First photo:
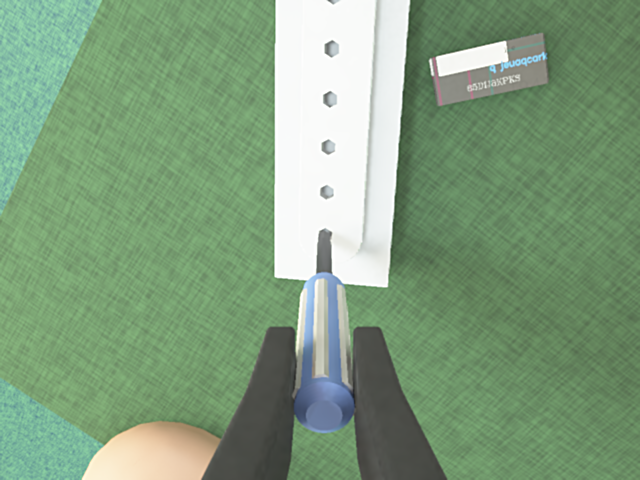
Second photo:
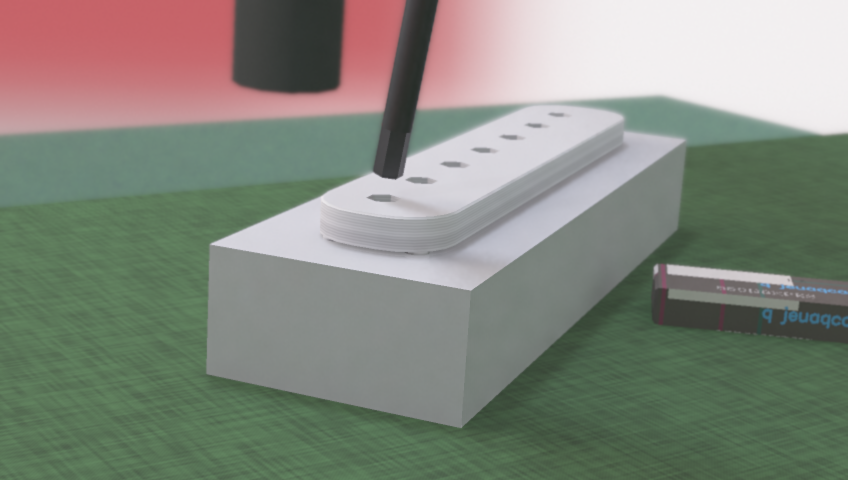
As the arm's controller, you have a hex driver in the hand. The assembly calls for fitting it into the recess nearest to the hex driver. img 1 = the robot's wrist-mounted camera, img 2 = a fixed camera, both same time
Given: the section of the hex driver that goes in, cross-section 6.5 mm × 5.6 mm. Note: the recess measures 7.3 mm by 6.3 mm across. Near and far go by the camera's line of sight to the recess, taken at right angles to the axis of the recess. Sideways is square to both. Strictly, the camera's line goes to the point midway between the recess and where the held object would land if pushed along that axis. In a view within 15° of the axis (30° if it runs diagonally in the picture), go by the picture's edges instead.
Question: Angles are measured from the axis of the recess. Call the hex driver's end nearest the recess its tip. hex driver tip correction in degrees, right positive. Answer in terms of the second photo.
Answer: 7.8

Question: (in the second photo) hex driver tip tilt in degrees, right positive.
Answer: -7.8

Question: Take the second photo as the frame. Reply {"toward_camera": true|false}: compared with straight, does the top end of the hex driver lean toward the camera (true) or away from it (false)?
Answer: {"toward_camera": true}

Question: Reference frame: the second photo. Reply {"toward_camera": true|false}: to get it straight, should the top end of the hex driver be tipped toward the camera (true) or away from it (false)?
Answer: {"toward_camera": false}
